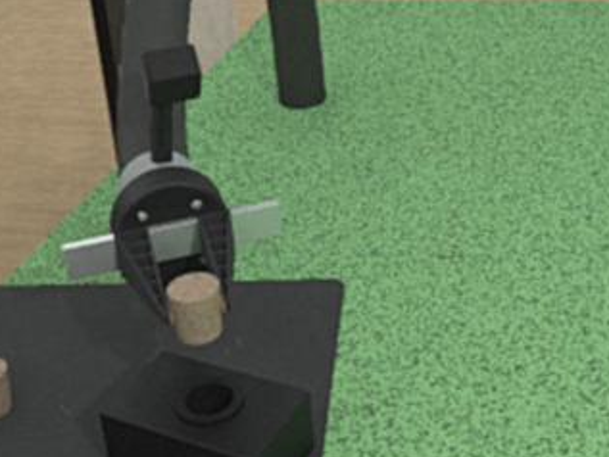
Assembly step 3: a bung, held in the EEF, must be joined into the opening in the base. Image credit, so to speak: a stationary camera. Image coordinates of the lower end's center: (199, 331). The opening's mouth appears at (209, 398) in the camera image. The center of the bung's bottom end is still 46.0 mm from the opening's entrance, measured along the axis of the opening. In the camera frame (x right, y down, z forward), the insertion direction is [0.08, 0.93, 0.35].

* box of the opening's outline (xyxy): [185, 383, 233, 415]
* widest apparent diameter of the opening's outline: 49 px
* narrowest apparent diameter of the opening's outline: 31 px
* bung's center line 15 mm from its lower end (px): (196, 308)
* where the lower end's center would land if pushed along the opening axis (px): (209, 398)
